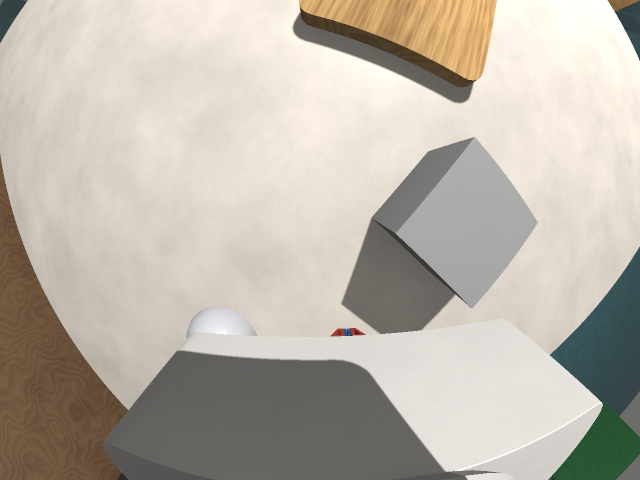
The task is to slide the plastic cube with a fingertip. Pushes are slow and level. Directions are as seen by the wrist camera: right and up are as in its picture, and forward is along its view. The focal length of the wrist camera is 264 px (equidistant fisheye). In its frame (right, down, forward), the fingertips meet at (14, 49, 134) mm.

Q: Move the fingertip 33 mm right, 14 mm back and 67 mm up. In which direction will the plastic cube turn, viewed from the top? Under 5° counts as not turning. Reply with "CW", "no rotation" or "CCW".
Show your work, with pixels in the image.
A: The push goes from (346, 333) to (418, 203).
In the image, it goes mostly up.
The center of mass is at (451, 219).
The push's line passes left of the center of mass.
Pushing up, left of the center of mass, turns it clockwise.
Answer: CW
